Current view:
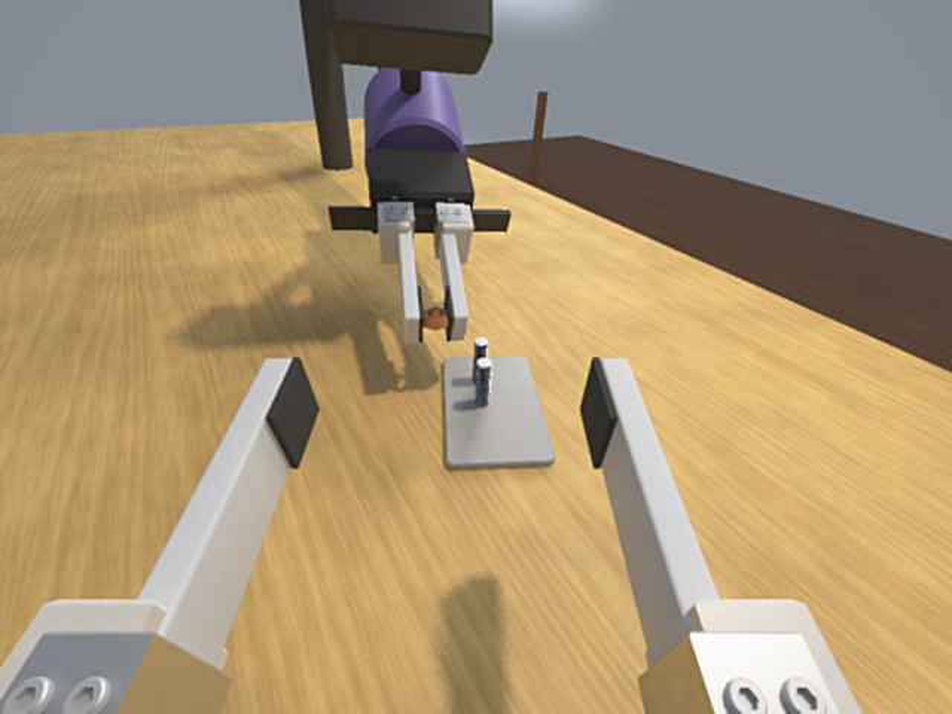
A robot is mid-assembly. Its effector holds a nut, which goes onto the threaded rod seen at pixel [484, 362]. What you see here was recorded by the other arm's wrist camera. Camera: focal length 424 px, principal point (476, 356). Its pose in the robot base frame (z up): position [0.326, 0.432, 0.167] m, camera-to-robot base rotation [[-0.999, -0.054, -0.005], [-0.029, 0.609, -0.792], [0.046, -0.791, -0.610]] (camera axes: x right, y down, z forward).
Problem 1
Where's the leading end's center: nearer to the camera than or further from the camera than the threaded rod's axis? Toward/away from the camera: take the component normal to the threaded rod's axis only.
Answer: Further

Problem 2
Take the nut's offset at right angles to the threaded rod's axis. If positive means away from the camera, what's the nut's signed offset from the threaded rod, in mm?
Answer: +22.4 mm

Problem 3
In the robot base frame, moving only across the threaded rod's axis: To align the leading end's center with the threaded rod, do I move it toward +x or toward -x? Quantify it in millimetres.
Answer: 27.1 mm -x

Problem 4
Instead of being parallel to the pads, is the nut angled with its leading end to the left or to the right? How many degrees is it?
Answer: Can't tell exactly from this view: probably between 5.0° left and 23.0° right. A closer look or another angle would help.

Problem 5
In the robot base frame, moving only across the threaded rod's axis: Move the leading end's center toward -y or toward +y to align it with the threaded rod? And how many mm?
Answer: 21.3 mm +y

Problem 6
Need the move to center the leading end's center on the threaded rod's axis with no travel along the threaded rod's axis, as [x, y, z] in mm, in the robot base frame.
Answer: [-27.1, 21.3, 0.0]

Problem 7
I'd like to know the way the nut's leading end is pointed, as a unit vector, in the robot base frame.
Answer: [-0.05, 0.03, -1.00]

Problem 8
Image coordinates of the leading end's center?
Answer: (435, 324)

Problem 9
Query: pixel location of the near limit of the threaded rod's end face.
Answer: (484, 367)

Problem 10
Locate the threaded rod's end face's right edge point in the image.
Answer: (492, 362)

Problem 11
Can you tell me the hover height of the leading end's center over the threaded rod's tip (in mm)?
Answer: 7.6

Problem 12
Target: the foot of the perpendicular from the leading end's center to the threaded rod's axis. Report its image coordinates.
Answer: (485, 350)

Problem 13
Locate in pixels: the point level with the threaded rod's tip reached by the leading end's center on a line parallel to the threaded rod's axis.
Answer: (435, 335)
